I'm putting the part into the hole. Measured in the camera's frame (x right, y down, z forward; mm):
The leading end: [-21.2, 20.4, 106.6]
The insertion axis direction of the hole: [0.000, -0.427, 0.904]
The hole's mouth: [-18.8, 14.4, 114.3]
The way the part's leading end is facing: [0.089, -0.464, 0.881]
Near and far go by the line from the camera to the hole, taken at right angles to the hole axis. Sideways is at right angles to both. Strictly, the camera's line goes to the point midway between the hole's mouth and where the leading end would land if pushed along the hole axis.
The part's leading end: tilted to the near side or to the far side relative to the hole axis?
Near side

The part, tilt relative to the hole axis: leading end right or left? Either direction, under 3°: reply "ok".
Right

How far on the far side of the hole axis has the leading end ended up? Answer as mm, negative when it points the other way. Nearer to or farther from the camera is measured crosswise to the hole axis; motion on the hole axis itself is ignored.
3

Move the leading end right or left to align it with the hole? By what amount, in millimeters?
2 mm right
